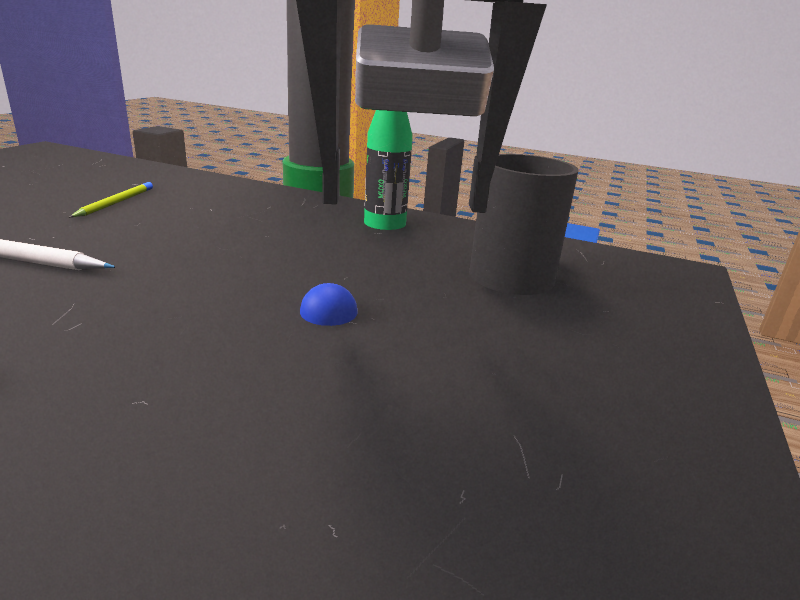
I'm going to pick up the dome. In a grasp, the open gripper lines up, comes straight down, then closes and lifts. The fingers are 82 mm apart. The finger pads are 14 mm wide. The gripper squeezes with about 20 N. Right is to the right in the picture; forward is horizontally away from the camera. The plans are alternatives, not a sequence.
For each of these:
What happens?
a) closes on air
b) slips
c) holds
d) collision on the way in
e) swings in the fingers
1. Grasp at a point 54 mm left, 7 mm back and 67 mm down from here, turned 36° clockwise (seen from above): b
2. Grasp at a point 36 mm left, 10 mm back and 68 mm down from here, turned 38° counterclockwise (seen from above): b
